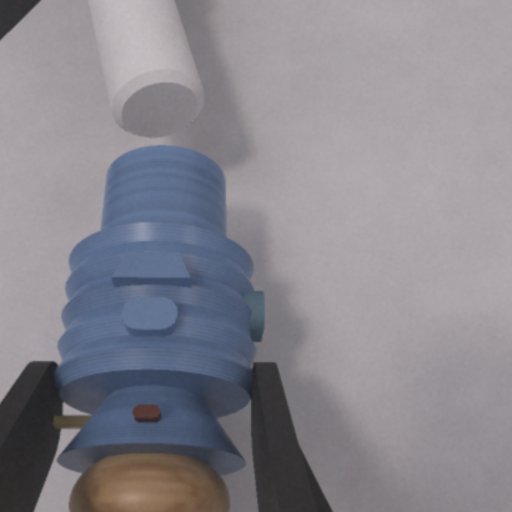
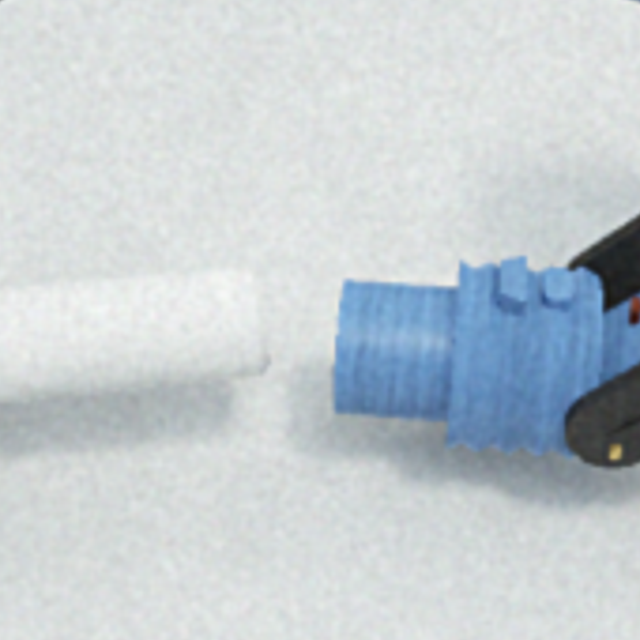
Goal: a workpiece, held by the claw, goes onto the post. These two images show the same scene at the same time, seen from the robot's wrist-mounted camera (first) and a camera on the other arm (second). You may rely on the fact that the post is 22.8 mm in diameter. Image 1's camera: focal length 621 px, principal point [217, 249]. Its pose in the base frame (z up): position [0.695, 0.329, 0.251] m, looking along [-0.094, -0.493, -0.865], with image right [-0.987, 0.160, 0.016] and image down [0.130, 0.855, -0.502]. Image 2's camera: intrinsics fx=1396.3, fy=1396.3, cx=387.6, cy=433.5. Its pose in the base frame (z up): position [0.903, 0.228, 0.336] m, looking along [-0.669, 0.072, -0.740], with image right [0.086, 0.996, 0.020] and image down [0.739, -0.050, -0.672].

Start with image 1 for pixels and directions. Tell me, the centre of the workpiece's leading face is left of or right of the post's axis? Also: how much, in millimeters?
left, 2.8 mm

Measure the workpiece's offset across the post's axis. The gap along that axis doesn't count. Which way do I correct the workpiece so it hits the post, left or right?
right

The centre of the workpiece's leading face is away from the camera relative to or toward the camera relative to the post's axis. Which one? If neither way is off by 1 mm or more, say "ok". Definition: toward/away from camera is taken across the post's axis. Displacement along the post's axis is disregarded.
away
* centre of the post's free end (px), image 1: [160, 111]
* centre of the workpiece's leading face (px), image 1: [166, 182]
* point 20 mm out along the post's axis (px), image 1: [177, 176]
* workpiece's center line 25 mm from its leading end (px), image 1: [161, 275]
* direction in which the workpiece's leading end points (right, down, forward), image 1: [0.00, -0.87, 0.50]
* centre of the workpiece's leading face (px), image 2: [339, 346]
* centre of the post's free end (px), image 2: [265, 320]
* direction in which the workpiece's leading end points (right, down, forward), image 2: [-1.00, -0.07, 0.03]
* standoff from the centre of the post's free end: 15.3 mm
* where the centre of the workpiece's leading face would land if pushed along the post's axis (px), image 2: [267, 354]
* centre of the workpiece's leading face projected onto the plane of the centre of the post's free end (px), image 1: [154, 134]

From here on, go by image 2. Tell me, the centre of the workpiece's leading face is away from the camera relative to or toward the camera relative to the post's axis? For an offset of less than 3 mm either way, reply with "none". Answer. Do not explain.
away

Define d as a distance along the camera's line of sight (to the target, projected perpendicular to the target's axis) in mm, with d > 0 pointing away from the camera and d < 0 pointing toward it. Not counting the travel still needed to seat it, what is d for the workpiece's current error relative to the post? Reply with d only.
4.0
